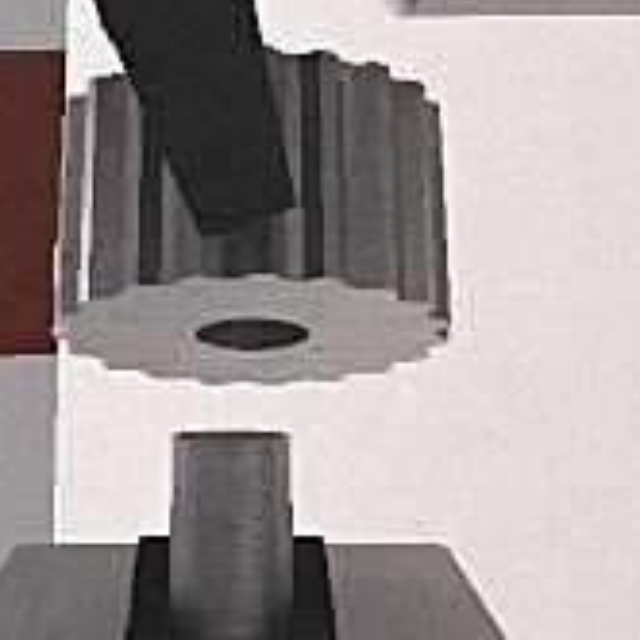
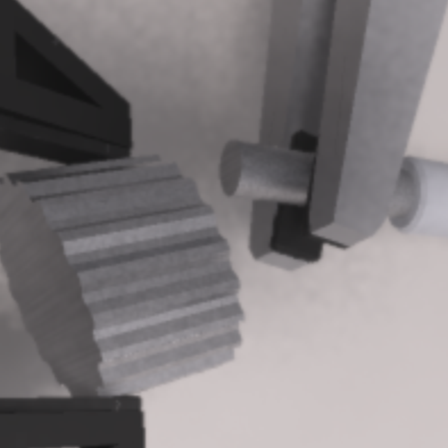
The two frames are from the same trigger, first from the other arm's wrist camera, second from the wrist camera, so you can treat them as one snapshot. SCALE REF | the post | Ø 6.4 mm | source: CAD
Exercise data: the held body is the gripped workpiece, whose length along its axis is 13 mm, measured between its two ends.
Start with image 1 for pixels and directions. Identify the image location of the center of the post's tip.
[231, 435]
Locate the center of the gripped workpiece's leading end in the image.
[252, 334]
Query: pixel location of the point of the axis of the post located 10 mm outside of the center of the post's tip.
[231, 240]
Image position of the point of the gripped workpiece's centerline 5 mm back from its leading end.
[252, 250]
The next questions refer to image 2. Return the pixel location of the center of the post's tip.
[230, 168]
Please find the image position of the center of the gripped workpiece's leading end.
[185, 263]
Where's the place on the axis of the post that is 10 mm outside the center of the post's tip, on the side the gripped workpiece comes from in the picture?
[128, 152]
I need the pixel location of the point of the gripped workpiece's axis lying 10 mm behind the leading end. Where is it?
[82, 286]
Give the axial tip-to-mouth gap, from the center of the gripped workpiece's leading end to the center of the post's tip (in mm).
4.7 mm
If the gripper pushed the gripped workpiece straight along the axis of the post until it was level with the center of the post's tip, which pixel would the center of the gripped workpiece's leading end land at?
[231, 266]
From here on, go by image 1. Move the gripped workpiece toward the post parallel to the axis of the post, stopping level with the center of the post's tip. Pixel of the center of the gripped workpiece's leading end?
[252, 418]
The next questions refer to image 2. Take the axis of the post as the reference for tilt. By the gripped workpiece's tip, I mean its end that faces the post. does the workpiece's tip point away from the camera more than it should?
yes
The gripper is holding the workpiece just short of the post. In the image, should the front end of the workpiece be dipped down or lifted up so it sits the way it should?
down
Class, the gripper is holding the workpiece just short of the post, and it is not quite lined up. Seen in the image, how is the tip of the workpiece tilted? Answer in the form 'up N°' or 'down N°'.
up 17°
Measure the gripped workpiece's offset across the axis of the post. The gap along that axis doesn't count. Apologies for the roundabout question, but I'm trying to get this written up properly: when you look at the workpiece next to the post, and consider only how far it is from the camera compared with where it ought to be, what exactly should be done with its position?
Move it farther from the camera
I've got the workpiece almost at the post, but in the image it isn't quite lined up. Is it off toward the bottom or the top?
bottom
